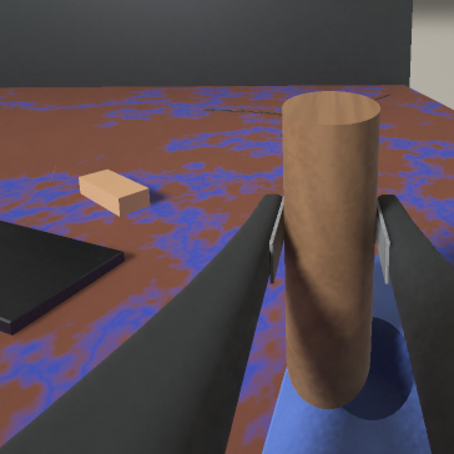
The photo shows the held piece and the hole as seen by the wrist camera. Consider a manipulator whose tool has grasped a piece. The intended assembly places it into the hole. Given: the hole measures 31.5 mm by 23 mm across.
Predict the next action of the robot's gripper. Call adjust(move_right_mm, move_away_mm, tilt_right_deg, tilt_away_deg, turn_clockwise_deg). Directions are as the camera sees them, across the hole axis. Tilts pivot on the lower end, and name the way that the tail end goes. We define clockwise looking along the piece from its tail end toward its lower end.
adjust(10.9, -0.4, -1, 3, 7)
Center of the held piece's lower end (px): [328, 350]
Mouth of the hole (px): [369, 360]
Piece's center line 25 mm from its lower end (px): [329, 267]
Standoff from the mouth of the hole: 2.1 mm
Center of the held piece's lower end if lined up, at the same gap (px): [370, 353]
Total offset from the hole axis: 10.9 mm
